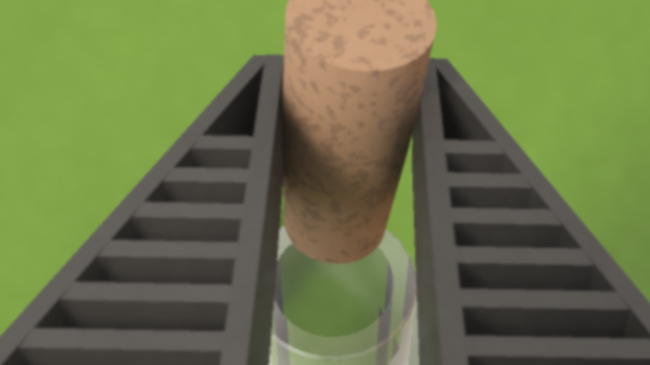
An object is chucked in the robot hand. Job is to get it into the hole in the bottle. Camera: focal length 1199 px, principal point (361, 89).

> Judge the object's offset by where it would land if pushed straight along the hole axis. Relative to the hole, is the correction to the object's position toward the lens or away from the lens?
Toward the lens
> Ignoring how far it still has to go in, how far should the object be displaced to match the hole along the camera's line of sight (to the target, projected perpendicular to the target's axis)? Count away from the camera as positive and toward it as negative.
-4.3 mm
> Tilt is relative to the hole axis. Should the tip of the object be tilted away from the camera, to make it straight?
Yes
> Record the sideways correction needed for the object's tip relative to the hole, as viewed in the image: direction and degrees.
Right, 4°
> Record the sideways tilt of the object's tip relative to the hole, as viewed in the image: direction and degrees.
Left, 4°
